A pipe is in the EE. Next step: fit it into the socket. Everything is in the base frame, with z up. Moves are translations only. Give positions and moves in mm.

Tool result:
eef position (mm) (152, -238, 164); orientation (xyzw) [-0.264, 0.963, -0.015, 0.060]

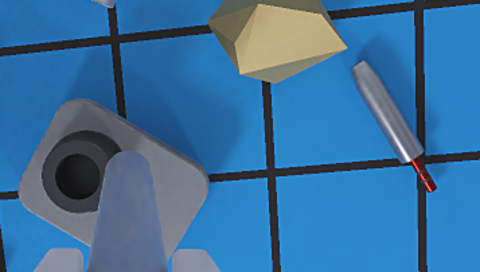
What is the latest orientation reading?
[-0.264, 0.963, -0.015, 0.060]
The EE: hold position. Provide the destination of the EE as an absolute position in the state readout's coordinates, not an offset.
(152, -238, 164)
